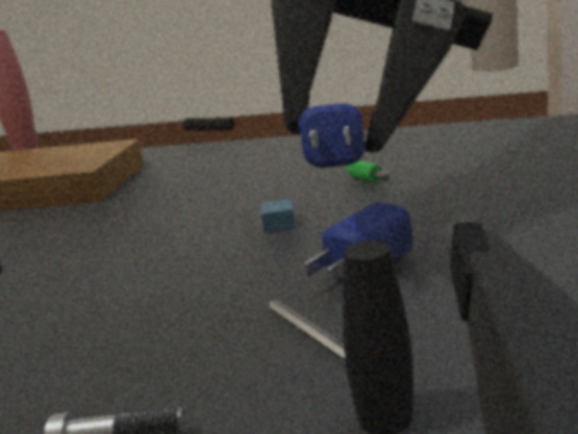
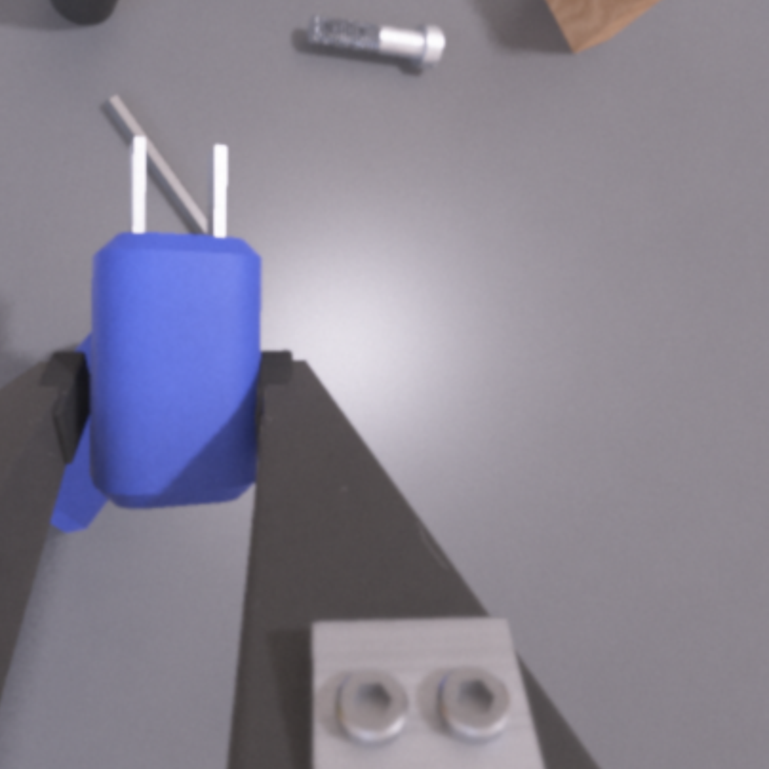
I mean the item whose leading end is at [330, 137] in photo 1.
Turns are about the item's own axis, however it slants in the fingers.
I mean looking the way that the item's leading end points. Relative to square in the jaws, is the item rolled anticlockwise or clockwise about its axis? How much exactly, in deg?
20.0° clockwise
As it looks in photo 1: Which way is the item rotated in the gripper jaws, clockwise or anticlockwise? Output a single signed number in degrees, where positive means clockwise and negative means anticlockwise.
-20.0
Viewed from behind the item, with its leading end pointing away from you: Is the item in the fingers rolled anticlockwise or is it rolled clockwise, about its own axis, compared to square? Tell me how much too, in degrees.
20.0° clockwise
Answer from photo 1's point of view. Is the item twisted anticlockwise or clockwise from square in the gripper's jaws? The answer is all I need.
anticlockwise
